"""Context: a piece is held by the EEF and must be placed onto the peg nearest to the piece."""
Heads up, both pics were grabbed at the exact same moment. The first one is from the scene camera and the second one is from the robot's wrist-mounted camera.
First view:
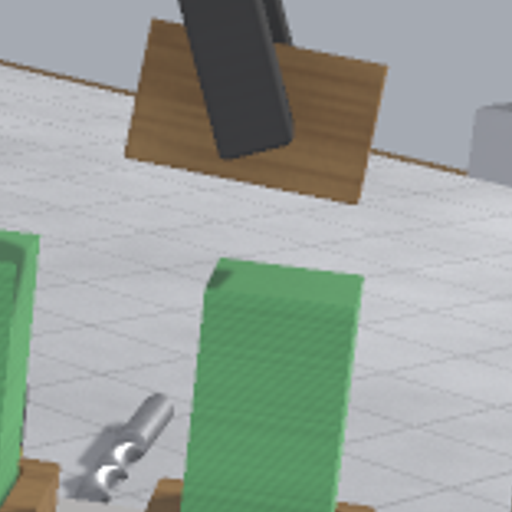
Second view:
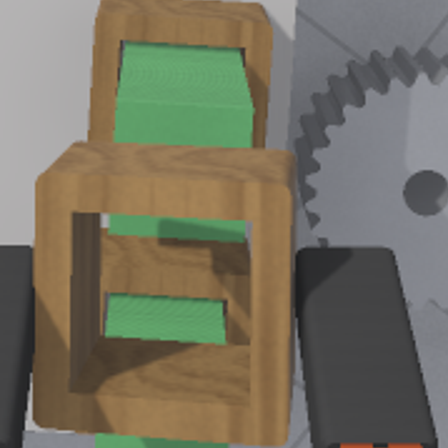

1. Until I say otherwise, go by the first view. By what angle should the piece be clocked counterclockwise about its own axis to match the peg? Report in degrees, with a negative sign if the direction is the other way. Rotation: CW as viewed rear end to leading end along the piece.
-3.4

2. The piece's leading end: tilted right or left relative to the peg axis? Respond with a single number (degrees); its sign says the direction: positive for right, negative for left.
-5.4

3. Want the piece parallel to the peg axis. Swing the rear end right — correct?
no

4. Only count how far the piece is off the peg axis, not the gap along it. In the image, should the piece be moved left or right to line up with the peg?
Right

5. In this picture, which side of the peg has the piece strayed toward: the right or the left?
It has strayed toward the left.

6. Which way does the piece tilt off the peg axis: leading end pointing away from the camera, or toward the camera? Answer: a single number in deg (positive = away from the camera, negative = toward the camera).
-8.4

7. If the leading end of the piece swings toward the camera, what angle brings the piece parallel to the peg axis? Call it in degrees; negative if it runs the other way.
-8.4
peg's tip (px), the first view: [286, 281]
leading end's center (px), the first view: [241, 177]
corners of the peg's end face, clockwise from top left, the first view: [220, 257], [364, 275], [355, 307], [204, 287]
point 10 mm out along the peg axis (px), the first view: [296, 195]
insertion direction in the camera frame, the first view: [-0.09, 0.97, 0.24]
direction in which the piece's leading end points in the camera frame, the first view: [-0.20, 0.97, 0.11]
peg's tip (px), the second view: [180, 171]
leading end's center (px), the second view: [180, 259]
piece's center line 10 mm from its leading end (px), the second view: [167, 289]
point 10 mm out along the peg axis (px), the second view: [181, 201]
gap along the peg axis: 11 mm
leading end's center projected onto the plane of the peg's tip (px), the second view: [179, 221]
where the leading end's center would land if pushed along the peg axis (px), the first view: [230, 275]
